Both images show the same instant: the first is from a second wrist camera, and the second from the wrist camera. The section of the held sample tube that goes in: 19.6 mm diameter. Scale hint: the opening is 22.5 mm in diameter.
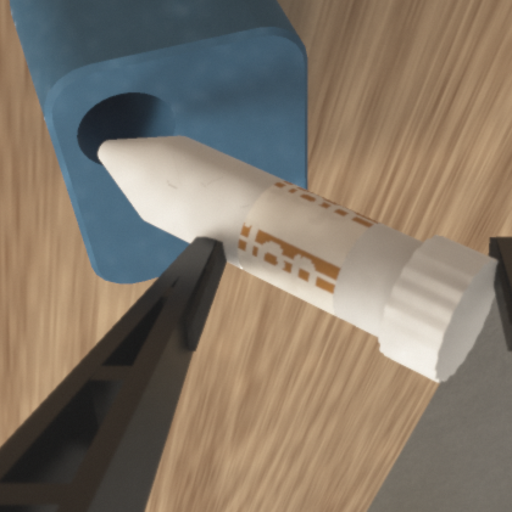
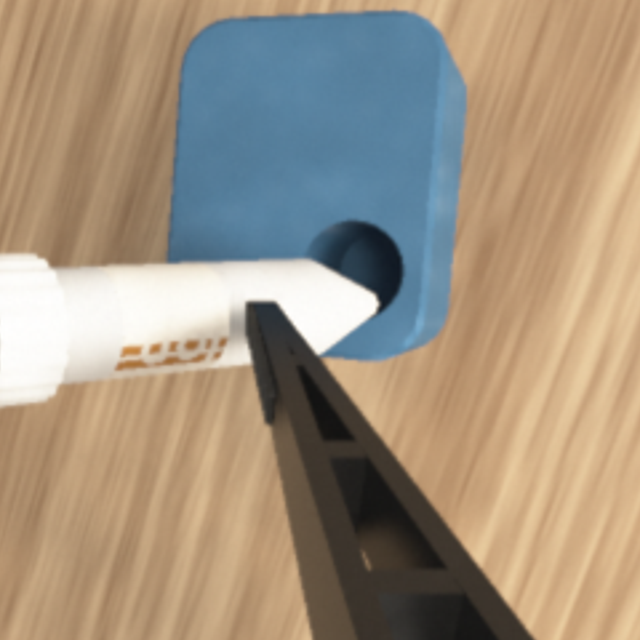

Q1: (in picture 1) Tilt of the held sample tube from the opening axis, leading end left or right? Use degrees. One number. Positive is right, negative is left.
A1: -34
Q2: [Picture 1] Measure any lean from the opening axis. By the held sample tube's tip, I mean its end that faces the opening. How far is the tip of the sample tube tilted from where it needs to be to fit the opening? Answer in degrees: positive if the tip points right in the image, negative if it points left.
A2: -34°
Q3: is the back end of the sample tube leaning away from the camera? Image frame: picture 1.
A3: no
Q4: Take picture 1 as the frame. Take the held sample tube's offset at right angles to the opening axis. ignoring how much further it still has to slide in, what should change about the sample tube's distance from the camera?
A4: make it farther
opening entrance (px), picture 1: (127, 131)
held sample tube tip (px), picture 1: (106, 150)
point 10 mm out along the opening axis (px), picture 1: (138, 160)
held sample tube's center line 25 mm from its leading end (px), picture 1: (196, 193)
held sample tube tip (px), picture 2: (368, 303)
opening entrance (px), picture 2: (351, 271)
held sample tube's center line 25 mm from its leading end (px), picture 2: (275, 310)
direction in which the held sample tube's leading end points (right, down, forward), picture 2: [0.85, -0.06, 0.52]
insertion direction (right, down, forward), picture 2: [0.42, -0.02, 0.91]
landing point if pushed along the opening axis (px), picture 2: (378, 303)
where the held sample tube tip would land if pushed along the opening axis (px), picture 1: (94, 116)
